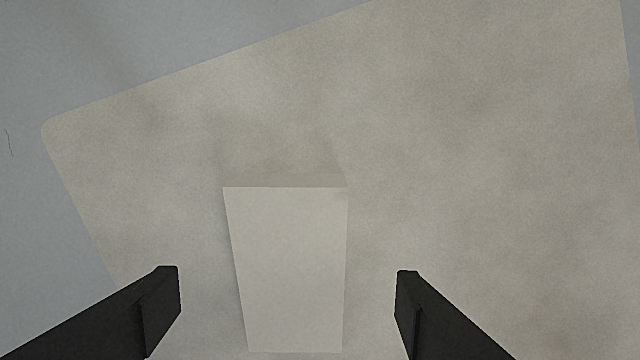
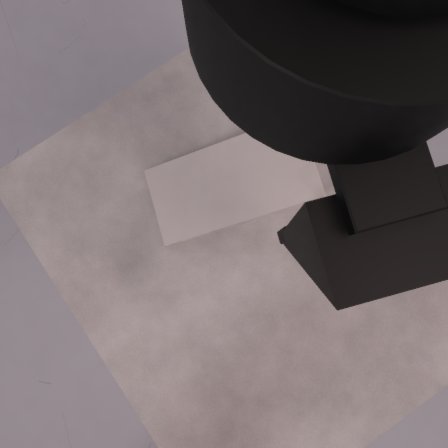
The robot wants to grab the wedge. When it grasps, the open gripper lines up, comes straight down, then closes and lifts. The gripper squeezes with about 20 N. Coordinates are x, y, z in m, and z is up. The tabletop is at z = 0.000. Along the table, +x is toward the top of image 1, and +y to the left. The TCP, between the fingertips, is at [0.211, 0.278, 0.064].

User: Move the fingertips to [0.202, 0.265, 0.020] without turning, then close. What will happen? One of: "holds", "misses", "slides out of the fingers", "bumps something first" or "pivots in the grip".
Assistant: bumps something first

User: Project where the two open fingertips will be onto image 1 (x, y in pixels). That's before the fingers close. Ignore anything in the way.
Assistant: [246, 258] and [401, 261]

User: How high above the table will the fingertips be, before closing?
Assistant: 0.020 m
